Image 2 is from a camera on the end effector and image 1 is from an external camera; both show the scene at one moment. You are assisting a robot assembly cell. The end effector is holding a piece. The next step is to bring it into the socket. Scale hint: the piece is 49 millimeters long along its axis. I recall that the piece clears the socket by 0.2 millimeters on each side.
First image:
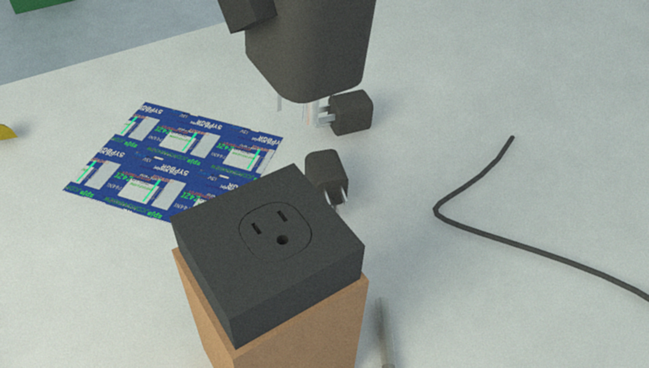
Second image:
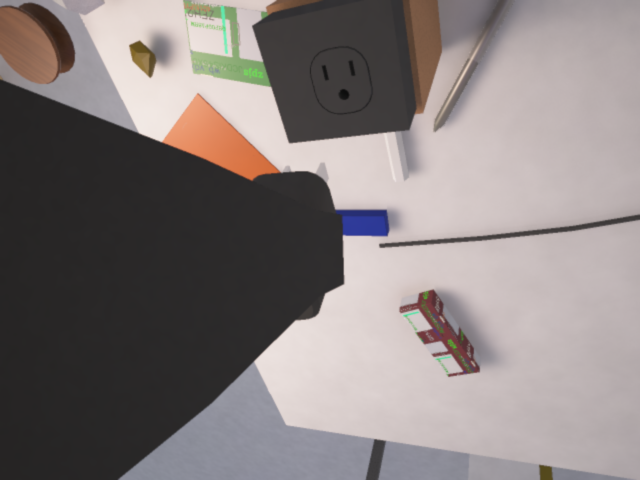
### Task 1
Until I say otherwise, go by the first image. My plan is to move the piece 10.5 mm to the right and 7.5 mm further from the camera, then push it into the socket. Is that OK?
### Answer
No. That move goes the wrong way. Swing the piece's tail end 3 degrees to the left, pivoting on its tip. Move the piece 10.5 mm to the left and 7.5 mm further from the camera. Then push it straight in.
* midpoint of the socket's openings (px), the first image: x=275, y=230
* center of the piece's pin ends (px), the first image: x=300, y=109
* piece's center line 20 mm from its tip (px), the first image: x=303, y=55
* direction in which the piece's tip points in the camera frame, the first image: [-0.09, 0.66, 0.75]
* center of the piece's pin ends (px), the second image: x=311, y=184
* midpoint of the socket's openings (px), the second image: x=341, y=81
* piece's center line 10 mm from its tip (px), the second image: x=303, y=200
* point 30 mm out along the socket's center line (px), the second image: x=322, y=108
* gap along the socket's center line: 70.7 mm
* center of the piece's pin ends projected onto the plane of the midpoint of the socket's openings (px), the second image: x=357, y=105
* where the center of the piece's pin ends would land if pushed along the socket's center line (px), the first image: x=301, y=243
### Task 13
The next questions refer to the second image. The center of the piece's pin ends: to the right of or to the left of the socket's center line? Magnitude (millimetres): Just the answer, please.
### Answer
8.3 mm right
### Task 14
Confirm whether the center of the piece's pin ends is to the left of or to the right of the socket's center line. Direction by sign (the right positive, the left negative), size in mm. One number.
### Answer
8.3
